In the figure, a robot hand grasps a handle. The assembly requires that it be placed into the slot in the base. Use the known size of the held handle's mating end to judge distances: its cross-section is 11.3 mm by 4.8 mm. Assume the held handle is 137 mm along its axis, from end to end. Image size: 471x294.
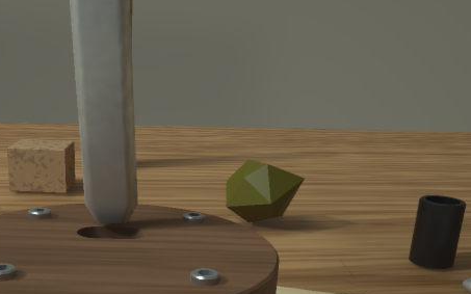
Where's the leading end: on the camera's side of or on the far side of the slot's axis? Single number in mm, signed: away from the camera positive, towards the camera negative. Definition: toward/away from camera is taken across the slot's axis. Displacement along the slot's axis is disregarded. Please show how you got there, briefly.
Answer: Leading end at (112, 221), slot at (112, 232)
Gap along the axis ≈ 1.3 mm
Pushed straight in, it lands at (112, 226)
Its miss has a component of 5.7 px away from the camera
Scale that way ≈ 1.37 px/mm
Offset = 5.7 / 1.37 = 4.2 mm
=> 4.2
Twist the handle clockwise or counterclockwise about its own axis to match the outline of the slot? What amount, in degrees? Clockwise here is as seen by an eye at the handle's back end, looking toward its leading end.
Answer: 4° counterclockwise
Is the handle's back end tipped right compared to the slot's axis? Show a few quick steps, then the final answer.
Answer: Leading end at (112, 221)
30 mm back along its center line: (104, 75)
If it were straight, that would be at (112, 75)
The difference has a component of 8.5 px left
At about 5.1 px/mm, that's 8.5 / 5.1 = 1.7 mm
Its back end leans asin(1.7 / 30) = 3° that way, so its leading end points right
=> No
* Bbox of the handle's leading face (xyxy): [96, 219, 128, 223]
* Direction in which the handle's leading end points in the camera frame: [0.01, 0.92, 0.40]
